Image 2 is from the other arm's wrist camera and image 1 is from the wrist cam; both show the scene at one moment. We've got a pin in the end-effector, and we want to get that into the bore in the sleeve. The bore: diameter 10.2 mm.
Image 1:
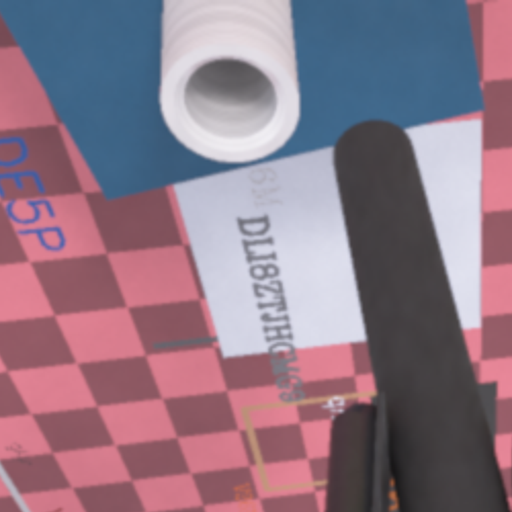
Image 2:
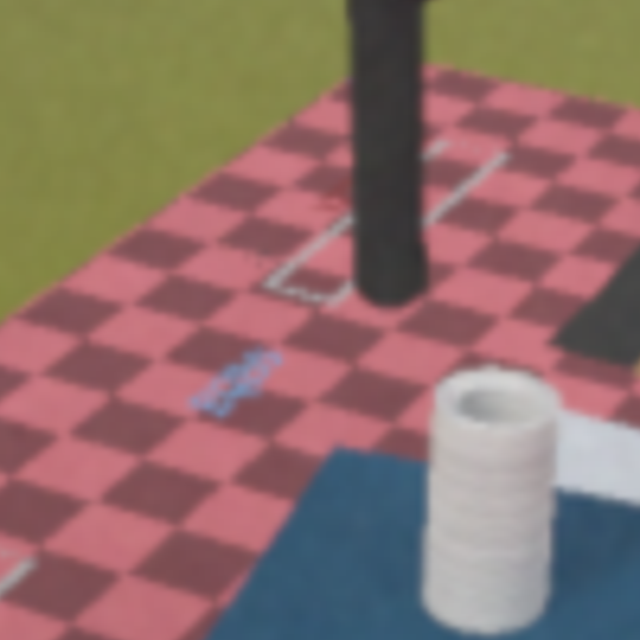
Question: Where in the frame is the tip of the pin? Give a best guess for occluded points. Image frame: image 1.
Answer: [371, 147]
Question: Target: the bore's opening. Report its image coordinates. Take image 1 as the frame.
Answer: [231, 105]
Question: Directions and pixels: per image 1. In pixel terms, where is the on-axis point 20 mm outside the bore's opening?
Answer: [235, 227]
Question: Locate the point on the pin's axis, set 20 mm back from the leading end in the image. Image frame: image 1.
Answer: [399, 272]
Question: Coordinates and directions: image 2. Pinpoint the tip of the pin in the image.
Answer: [390, 299]
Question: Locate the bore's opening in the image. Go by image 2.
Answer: [497, 399]
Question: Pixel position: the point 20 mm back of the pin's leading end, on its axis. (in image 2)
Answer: [388, 144]
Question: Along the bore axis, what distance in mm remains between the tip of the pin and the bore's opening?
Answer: 9.3 mm
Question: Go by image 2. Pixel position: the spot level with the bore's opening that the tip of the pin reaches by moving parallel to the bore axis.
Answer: [387, 368]
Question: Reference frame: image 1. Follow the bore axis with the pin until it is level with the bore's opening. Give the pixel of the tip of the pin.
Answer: [363, 95]
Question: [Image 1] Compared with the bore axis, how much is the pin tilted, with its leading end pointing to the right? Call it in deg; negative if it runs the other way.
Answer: -2.2
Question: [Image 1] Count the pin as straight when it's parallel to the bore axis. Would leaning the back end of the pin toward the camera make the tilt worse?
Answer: Yes
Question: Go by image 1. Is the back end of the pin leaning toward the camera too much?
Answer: Yes
